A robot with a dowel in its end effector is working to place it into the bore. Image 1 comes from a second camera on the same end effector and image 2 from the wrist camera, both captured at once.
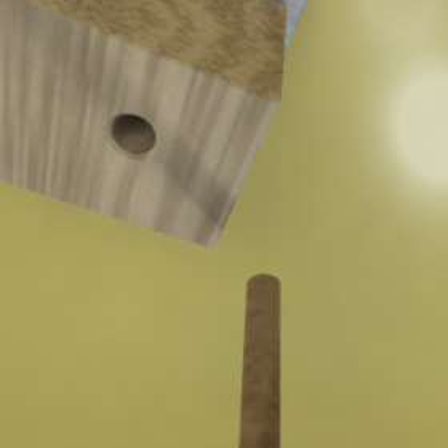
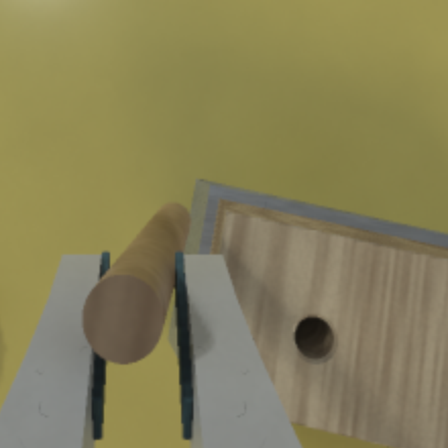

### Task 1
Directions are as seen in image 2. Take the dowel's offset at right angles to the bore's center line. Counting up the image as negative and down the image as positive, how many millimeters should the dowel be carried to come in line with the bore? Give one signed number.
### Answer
+20.2 mm

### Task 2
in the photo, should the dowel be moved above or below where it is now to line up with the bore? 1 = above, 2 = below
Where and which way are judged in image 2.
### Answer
2

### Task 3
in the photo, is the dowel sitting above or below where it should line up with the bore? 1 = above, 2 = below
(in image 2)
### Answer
1

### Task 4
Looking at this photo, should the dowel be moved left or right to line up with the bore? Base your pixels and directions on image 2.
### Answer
It should be moved right.

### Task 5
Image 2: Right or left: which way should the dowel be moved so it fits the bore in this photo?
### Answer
right

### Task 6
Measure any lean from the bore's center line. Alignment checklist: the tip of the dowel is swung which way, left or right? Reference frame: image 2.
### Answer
right

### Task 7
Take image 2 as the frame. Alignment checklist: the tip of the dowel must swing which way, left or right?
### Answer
left

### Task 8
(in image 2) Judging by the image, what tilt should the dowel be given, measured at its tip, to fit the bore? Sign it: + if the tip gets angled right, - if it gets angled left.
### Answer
-2°
